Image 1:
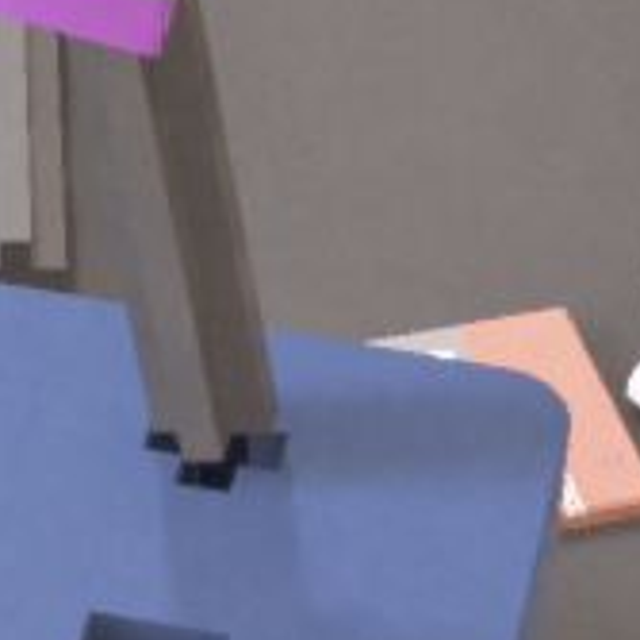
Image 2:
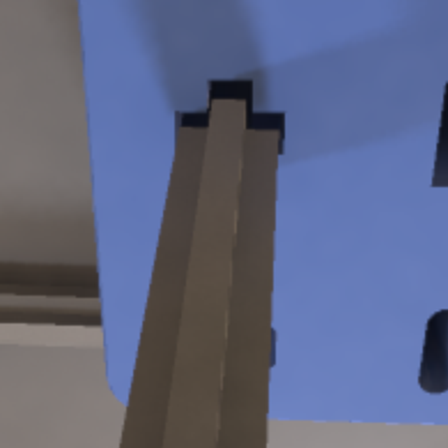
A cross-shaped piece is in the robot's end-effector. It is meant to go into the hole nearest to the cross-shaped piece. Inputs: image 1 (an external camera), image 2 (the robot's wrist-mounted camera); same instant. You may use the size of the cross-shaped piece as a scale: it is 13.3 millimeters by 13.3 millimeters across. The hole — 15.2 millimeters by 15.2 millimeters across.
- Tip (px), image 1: (216, 420)
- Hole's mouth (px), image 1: (216, 441)
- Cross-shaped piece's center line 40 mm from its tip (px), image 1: (153, 121)
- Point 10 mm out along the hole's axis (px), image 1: (219, 373)
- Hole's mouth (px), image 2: (229, 133)
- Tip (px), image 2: (228, 142)
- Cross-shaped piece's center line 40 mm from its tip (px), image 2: (204, 365)
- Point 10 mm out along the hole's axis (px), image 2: (227, 162)
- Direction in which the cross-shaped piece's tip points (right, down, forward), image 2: [0.10, -0.67, 0.73]
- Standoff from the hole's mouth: 0.31 cm
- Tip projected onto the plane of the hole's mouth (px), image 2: (229, 134)
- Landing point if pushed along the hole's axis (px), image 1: (215, 440)
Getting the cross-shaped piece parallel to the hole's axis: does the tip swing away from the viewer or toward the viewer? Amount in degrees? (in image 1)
Away, 4°
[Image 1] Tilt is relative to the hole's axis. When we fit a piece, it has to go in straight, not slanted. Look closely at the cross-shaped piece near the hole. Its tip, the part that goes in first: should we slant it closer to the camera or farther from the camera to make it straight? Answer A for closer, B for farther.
B
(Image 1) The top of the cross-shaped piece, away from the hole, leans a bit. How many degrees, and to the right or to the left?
11° to the left
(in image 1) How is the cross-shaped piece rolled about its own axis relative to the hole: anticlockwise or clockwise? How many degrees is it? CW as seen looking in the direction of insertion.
Clockwise, 1°
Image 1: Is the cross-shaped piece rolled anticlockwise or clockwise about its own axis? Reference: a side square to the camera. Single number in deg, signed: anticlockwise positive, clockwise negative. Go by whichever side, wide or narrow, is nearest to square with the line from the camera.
-20
